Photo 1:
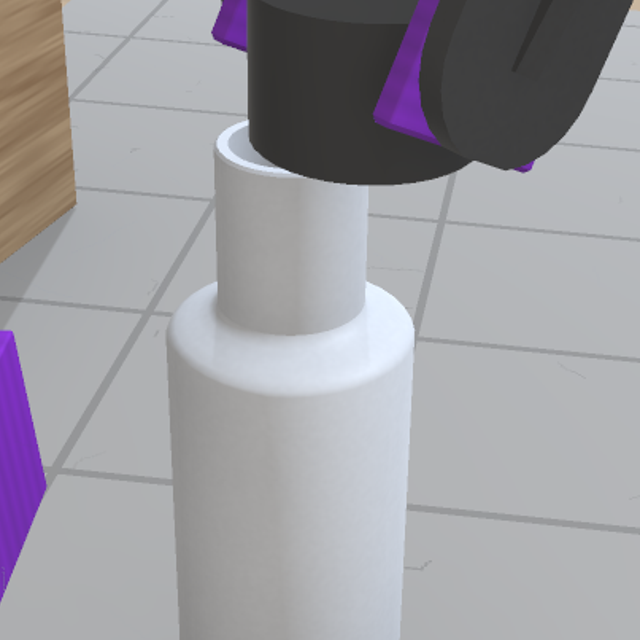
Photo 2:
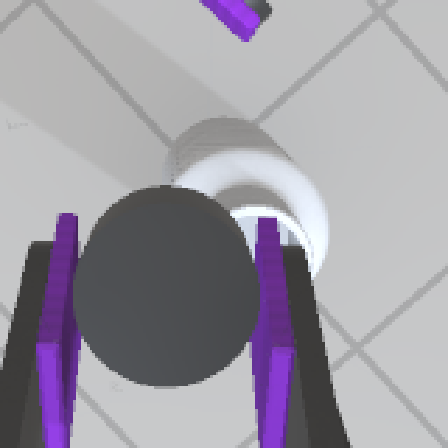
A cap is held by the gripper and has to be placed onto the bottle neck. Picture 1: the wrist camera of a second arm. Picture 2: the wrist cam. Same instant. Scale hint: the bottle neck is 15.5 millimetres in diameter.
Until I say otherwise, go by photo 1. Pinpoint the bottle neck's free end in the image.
(292, 142)
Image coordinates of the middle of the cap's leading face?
(367, 137)
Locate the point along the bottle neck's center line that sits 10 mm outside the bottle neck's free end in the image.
(292, 46)
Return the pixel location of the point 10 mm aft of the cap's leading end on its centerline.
(370, 34)
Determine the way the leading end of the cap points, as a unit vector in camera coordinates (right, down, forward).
[-0.06, 0.89, 0.46]
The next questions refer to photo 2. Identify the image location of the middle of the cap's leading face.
(166, 268)
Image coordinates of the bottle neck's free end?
(255, 261)
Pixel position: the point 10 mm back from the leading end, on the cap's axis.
(166, 287)
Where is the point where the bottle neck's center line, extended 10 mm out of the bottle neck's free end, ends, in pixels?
(262, 279)
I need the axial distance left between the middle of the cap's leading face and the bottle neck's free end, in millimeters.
5 mm
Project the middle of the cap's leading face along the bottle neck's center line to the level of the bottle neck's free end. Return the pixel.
(166, 260)
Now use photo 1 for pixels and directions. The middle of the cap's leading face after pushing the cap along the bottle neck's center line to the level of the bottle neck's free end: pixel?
(365, 184)
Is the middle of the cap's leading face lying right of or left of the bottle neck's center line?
Right
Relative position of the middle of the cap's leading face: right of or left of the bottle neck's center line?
Right
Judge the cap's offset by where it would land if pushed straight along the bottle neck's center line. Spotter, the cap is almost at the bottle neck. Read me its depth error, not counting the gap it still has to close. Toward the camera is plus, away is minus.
+10 mm
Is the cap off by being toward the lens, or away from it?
Toward the lens, 10 mm.
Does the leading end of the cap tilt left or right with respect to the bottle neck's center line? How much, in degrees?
0 degrees
